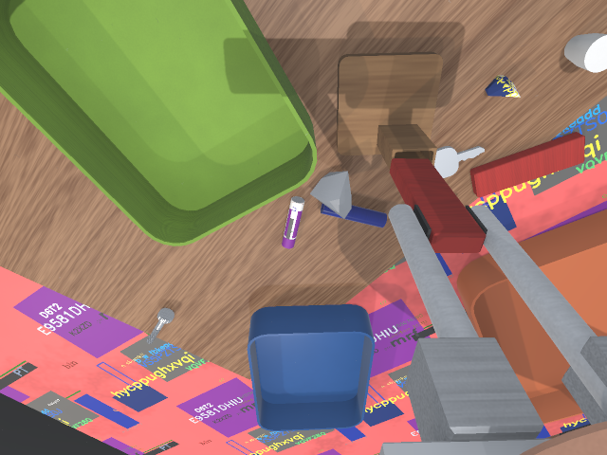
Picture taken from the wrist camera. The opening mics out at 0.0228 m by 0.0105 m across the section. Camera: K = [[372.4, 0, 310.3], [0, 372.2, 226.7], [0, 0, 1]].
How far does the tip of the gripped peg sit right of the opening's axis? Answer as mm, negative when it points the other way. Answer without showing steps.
-3.3
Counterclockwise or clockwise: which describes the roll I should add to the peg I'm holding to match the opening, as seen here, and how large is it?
Counterclockwise, 3.3°.
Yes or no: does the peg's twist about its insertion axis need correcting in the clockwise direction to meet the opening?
No
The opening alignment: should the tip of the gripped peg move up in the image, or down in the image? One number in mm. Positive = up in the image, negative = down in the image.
2.2
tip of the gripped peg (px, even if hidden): (408, 165)
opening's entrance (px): (413, 160)
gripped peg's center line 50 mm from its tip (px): (436, 210)
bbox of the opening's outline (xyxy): [393, 151, 434, 168]
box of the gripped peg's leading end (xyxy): [390, 159, 426, 171]
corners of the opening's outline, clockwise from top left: (395, 152), (434, 151), (431, 167), (393, 168)
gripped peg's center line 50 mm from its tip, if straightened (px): (436, 209)
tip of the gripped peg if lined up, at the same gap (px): (414, 162)
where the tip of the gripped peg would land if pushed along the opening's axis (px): (407, 163)
